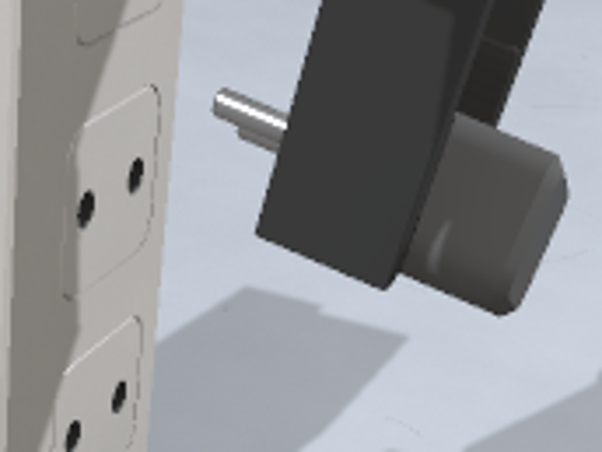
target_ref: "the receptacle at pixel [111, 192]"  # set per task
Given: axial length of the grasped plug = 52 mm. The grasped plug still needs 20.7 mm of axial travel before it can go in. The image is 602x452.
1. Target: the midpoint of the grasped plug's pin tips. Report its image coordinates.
(229, 112)

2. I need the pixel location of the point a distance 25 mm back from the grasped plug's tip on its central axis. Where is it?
(376, 175)

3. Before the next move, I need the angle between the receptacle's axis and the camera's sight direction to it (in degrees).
67

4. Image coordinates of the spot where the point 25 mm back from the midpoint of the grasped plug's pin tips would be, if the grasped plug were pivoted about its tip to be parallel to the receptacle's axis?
(381, 147)

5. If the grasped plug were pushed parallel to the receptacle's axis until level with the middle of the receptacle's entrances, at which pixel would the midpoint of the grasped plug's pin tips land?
(109, 84)

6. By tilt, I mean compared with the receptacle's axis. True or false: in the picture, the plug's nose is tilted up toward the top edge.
True

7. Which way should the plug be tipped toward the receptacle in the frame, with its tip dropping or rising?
dropping

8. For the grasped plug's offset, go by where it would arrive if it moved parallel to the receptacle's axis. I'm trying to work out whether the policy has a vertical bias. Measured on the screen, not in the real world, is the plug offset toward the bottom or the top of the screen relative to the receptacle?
Top

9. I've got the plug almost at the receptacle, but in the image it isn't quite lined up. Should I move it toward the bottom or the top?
bottom

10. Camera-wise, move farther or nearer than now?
Farther

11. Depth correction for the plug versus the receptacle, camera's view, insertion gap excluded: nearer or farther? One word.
farther

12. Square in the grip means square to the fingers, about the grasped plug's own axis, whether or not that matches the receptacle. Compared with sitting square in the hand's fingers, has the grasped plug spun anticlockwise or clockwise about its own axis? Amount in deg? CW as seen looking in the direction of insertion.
26 degrees clockwise

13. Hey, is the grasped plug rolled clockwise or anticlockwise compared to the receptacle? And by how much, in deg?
26 degrees clockwise

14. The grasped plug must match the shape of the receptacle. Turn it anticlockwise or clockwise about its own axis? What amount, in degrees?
26 degrees anticlockwise

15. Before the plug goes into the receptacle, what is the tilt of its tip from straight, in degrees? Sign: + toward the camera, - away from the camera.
+5°

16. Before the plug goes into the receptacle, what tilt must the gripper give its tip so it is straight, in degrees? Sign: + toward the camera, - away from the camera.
-5°

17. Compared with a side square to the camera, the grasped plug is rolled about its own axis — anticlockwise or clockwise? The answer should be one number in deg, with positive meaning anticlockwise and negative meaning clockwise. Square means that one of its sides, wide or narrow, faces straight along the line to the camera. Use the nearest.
-5
